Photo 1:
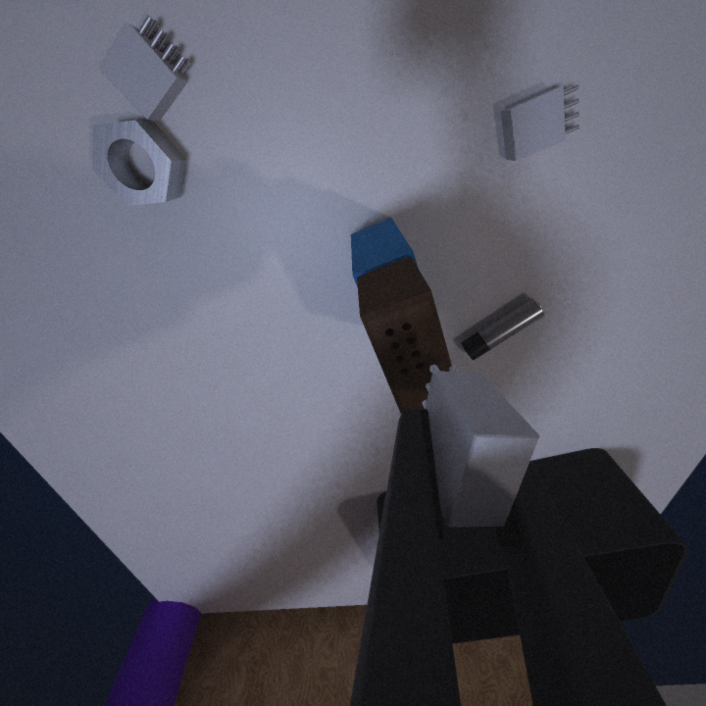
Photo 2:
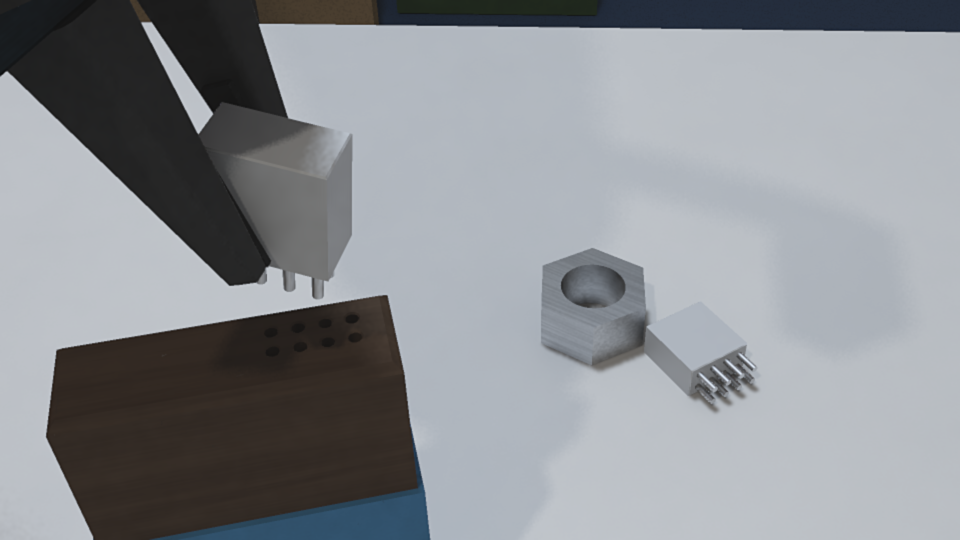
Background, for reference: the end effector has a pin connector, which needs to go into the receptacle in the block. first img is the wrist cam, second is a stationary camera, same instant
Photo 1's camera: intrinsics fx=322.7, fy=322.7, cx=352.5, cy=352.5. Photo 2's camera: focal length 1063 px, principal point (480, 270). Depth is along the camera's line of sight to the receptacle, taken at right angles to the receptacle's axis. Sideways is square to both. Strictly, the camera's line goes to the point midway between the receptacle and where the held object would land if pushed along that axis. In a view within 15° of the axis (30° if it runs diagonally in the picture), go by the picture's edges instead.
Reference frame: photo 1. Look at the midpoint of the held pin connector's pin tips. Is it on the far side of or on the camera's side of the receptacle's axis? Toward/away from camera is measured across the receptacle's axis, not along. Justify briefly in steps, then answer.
Photo 1: tip at (437, 394), receptacle at (405, 350)
Photo 2: tip at (281, 273), receptacle at (312, 333)
Let g be the gap along the axis, d the offset away from photo 1's camera, and s the offset to the right in photo 1
s ≈ 4.5 mm
In photo 1 it looks 13.2 mm out along the axis: 0.55 g + 0.83 d - 0.03 s = 13.2
In photo 2 it looks 11.1 mm out along the axis: 0.72 g + 0.03 d - 0.69 s = 11.1
Solving: g = 19.6 mm, d = 3.1 mm
So: far side
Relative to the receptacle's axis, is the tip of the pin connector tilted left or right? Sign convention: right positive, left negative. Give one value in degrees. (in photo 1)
-6
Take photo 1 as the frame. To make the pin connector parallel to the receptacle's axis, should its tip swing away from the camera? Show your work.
Tip at (437, 394)
20 mm back along its center line: (468, 447)
If it were straight, that would be at (460, 457)
The difference has a component of 6.7 px towards the camera
At about 3.23 px/mm, that's 6.7 / 3.23 = 2.1 mm
Its rear end leans asin(2.1 / 20) = 6° that way, so its tip points away from the camera
So: no
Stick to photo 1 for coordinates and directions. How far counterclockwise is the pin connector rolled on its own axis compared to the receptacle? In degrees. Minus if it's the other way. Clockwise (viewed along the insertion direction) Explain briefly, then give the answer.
Across its tip, its midline runs from (424, 394) to (450, 395)
Matched to the receptacle, that would run from (424, 399) to (450, 390)
So it's rolled about 27° clockwise
So: -27
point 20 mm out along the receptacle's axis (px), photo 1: (417, 392)
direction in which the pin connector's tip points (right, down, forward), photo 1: [-0.08, -0.41, 0.91]
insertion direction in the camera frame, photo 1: [-0.02, -0.54, 0.84]
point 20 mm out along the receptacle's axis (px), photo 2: (296, 252)
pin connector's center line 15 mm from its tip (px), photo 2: (276, 209)
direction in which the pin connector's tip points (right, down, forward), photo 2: [-0.09, 0.68, 0.72]
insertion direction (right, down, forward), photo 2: [0.03, 0.75, 0.66]
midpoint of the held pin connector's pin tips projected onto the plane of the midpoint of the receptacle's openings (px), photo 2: (297, 353)
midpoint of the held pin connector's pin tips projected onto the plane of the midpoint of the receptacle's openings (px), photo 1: (422, 353)
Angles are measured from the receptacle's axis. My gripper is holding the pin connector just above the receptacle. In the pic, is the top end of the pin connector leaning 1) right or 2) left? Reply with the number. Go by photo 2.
1
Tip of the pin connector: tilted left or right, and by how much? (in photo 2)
Left by 6°
